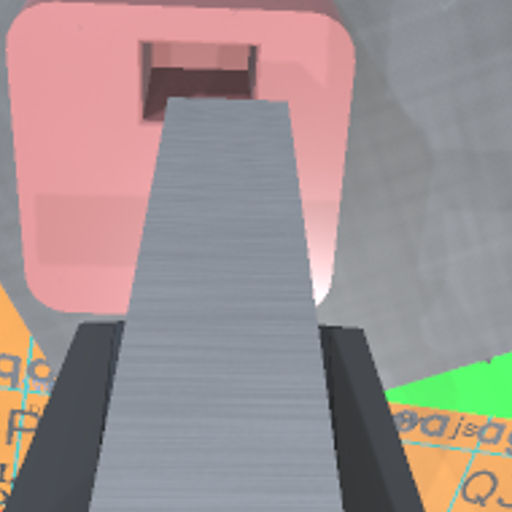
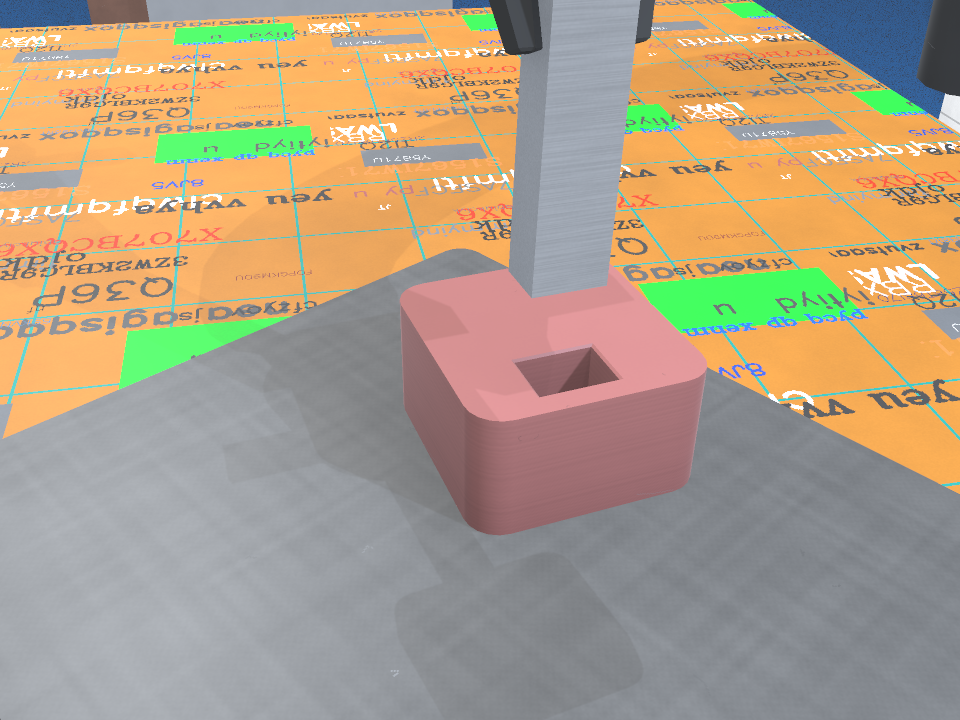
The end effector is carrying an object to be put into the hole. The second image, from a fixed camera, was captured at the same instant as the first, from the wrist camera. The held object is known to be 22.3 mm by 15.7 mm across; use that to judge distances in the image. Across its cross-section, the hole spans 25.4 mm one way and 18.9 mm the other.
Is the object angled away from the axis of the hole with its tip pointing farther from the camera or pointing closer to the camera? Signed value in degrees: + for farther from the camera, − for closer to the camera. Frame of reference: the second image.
-0.4
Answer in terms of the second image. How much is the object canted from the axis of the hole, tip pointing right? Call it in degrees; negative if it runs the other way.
-1.5
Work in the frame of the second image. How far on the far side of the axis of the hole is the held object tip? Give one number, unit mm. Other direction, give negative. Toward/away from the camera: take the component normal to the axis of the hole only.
-4.5
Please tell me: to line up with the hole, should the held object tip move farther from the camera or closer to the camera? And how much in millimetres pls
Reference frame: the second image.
4.5 mm farther
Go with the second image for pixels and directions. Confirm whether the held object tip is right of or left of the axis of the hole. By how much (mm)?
4.2 mm left
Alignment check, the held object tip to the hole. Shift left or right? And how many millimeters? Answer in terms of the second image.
4.2 mm right
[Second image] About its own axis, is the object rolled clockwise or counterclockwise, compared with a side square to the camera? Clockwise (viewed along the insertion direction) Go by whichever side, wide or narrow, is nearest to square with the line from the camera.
Counterclockwise
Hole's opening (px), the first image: (198, 84)
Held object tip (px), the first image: (227, 137)
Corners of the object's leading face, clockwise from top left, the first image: (168, 97), (288, 101), (283, 176), (168, 173)
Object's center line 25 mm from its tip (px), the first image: (225, 199)
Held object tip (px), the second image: (557, 278)
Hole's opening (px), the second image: (566, 369)
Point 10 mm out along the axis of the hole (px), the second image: (568, 340)
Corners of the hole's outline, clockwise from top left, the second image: (514, 360), (591, 344), (620, 377), (539, 395)
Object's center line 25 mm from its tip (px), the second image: (564, 193)
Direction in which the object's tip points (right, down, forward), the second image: [-0.04, 0.84, 0.55]
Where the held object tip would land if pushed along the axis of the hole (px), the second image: (551, 377)
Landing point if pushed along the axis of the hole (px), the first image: (225, 76)
